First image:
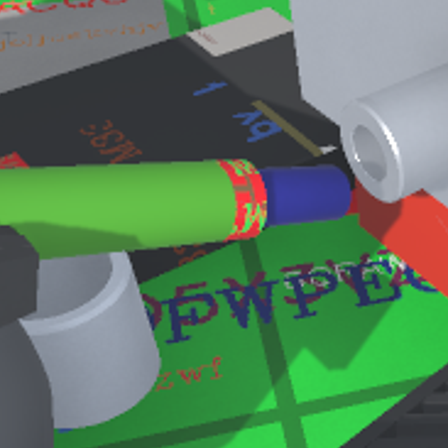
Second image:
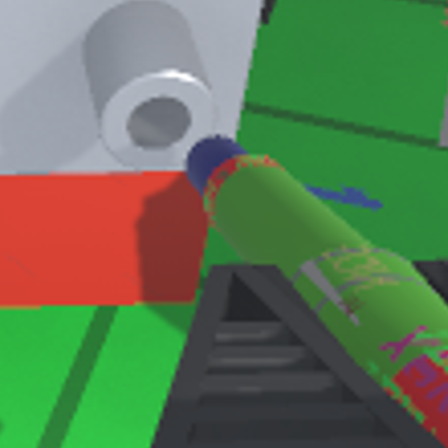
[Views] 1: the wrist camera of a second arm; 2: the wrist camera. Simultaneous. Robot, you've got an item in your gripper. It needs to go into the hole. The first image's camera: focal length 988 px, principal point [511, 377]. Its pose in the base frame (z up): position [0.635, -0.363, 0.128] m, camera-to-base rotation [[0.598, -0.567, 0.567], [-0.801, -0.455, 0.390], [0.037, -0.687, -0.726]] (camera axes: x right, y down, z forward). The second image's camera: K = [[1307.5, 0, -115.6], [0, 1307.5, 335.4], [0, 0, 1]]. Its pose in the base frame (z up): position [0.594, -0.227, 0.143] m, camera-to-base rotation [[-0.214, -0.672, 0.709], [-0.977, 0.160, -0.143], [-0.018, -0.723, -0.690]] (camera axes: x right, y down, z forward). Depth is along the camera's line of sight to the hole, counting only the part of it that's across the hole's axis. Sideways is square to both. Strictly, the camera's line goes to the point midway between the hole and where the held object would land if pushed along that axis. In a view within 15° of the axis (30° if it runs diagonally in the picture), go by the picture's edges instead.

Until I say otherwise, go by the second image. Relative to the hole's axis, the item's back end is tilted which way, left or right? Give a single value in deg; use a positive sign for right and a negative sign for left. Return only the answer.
9

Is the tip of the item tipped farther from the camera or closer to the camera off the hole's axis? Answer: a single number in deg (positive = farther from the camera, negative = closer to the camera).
20
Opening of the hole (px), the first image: [368, 153]
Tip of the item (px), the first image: [334, 192]
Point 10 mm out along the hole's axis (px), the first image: [303, 182]
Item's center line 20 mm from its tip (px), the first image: [188, 203]
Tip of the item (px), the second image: [213, 163]
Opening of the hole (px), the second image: [158, 124]
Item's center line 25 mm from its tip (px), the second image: [281, 231]
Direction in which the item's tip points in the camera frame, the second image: [-0.02, -0.38, 0.93]
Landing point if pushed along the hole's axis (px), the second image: [199, 120]
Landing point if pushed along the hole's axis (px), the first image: [390, 167]
